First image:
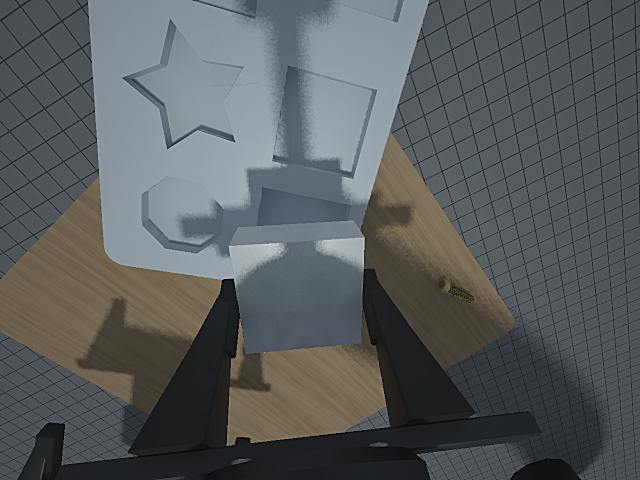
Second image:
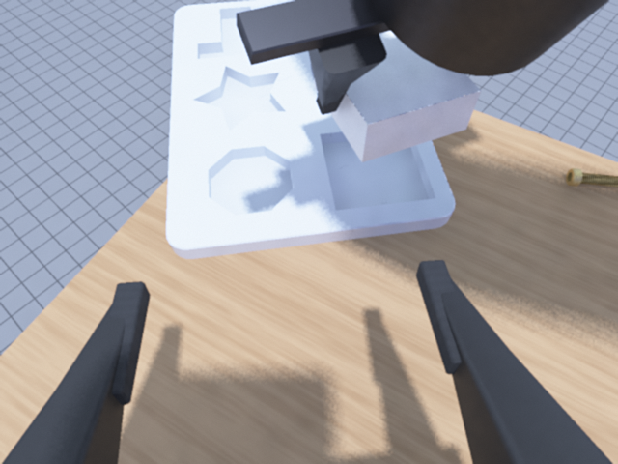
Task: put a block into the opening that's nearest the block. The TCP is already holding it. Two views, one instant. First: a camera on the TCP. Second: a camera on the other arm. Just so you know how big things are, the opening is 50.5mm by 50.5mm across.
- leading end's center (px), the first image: (299, 274)
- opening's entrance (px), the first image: (299, 237)
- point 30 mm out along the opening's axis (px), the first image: (300, 261)
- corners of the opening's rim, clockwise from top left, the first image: (262, 187), (351, 205), (330, 280), (249, 268)
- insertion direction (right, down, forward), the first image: [-0.08, -0.40, 0.91]
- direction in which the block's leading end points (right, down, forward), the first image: [-0.09, -0.37, 0.93]
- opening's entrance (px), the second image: (375, 164)
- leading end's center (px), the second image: (387, 108)
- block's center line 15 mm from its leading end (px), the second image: (392, 79)
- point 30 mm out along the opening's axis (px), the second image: (383, 123)
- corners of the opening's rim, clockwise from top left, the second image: (319, 134), (409, 124), (436, 198), (335, 210)
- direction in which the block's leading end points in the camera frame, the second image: [-0.01, 0.57, 0.82]
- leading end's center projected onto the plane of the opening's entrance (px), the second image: (375, 166)
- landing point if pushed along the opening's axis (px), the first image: (298, 239)
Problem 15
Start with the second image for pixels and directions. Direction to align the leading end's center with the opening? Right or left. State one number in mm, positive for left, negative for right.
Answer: 0.4
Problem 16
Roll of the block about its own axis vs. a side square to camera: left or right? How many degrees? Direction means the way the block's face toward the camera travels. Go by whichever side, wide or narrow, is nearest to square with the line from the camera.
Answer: 35 deg right
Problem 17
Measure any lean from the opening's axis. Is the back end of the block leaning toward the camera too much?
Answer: No
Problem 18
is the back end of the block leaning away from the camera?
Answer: yes
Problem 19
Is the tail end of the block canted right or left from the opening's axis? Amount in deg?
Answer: 1 deg left
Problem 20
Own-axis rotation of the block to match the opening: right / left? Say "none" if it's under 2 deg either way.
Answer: left
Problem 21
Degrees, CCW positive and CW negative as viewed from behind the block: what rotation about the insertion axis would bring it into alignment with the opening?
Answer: -14°
